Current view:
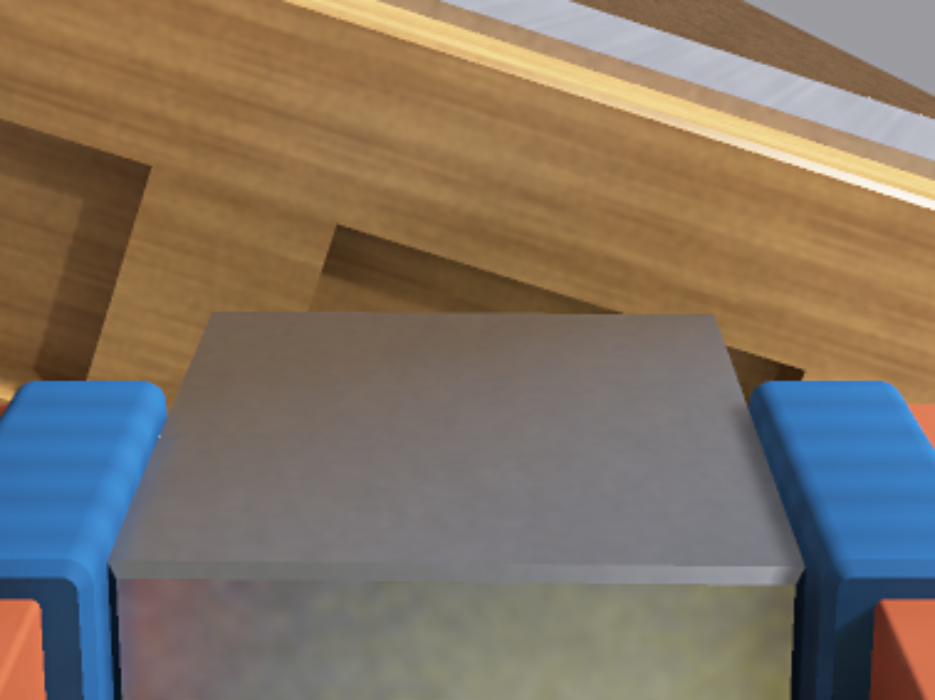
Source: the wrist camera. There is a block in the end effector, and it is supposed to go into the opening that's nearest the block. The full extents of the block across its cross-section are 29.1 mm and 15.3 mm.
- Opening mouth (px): [527, 422]
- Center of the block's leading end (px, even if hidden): [462, 430]
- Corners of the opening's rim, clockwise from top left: [337, 223], [805, 370], [708, 610], [253, 474]
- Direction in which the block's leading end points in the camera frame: [0.02, -0.19, 0.98]
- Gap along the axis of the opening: 10.2 mm
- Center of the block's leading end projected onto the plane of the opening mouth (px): [462, 352]
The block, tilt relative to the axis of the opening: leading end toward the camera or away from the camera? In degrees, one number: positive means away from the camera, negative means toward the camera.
0.4
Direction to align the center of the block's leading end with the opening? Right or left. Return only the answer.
Right
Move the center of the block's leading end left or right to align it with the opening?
Right
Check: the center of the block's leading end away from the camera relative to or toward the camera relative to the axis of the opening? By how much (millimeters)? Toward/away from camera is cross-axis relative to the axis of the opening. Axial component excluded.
Toward, 5.3 mm
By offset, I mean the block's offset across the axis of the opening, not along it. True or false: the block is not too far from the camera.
True
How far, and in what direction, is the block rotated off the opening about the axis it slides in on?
18.3 degrees counterclockwise
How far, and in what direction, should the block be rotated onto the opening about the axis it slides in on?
18.3 degrees clockwise
